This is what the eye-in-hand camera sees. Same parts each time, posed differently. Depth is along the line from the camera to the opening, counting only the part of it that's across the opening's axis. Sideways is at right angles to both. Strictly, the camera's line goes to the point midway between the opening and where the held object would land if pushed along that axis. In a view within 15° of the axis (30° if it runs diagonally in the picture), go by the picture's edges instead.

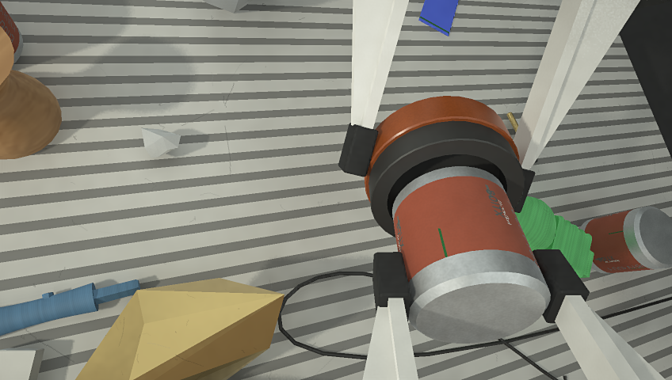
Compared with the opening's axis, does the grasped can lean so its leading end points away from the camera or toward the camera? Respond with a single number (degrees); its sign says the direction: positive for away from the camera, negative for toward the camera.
-1

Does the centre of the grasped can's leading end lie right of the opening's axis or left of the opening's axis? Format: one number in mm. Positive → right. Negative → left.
-0.2

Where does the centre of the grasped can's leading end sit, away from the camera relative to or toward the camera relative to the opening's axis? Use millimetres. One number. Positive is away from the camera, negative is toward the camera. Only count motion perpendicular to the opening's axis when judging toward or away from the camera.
0.6

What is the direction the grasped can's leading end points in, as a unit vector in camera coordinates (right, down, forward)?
[-0.02, -0.71, 0.71]

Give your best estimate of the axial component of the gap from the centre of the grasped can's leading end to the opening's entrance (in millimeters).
1.3 mm

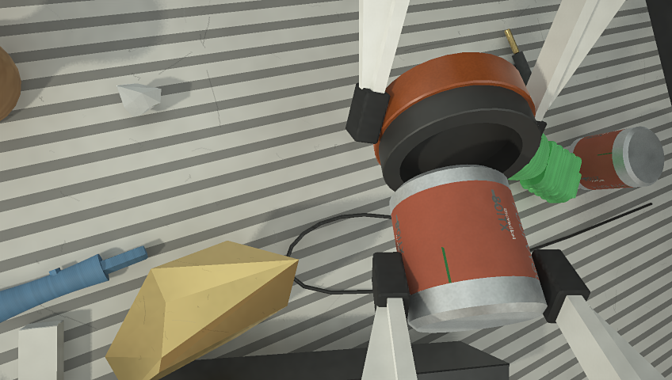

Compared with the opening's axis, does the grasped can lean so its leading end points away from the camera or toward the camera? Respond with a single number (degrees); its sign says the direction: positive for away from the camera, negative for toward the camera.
-4

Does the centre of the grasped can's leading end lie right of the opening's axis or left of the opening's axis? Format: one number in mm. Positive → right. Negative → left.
-7.1

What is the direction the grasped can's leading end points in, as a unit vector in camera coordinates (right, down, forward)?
[-0.08, -0.89, 0.45]

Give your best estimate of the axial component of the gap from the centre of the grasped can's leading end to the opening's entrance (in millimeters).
10.2 mm

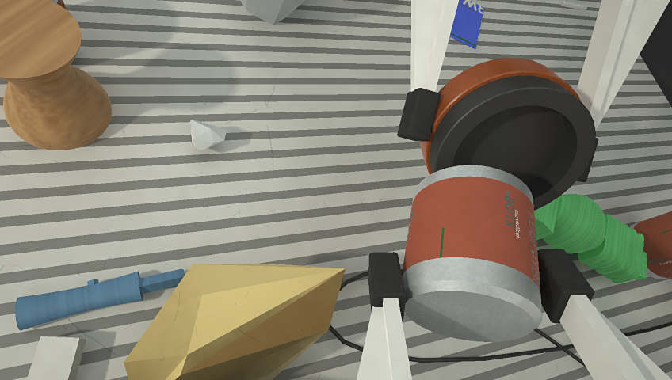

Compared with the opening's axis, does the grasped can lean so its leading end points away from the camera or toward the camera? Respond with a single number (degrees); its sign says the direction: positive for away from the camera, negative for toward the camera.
-5

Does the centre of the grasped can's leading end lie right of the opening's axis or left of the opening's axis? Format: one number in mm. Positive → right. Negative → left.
-18.7

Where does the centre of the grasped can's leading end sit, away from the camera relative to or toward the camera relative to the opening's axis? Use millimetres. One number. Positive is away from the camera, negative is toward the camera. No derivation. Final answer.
0.4

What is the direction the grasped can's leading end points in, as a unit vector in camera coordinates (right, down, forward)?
[0.23, -0.78, 0.59]

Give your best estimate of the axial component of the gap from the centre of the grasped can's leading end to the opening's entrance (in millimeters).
7.9 mm

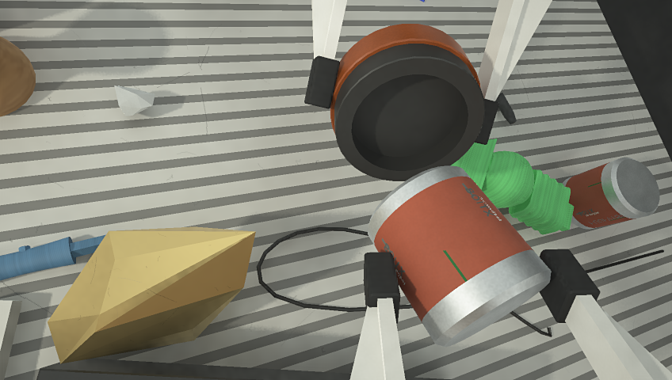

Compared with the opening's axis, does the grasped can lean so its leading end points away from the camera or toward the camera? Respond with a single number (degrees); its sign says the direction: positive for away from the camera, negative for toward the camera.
-18

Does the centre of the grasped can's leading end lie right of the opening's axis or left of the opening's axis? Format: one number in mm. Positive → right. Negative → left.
-5.0

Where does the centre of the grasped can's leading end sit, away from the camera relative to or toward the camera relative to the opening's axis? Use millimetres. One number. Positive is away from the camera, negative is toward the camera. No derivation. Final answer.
13.5

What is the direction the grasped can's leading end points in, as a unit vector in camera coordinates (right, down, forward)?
[-0.45, -0.73, 0.51]

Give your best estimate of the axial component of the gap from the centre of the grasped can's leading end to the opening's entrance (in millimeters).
24.7 mm

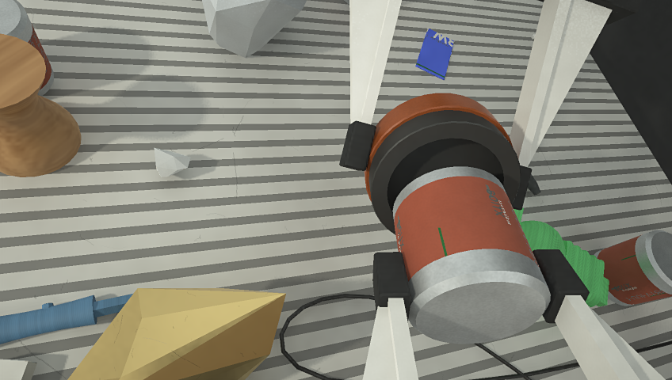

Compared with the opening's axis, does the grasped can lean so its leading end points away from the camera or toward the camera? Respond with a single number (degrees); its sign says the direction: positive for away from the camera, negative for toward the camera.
-10

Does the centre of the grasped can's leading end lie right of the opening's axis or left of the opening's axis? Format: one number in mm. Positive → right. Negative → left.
-1.1

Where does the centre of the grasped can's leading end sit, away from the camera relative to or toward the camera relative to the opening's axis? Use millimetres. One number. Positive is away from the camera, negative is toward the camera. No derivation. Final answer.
2.2

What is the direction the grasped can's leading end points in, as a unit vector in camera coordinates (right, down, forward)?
[-0.01, -0.70, 0.71]

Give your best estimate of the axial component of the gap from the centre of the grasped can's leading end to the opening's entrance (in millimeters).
5.3 mm

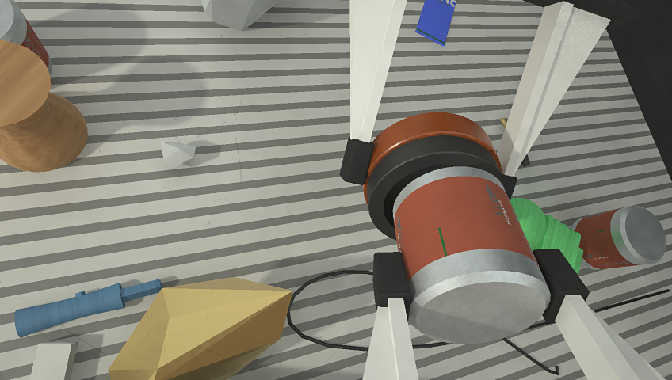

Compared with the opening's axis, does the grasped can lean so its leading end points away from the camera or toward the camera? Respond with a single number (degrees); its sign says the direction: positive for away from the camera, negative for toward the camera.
0

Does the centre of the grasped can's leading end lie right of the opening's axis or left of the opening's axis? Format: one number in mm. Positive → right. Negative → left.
4.1

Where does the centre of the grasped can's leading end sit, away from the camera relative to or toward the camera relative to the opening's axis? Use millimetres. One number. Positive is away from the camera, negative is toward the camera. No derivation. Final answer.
-12.3

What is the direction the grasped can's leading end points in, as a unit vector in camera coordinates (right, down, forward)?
[-0.01, -0.70, 0.71]

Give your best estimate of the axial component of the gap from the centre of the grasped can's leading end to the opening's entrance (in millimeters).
12.0 mm
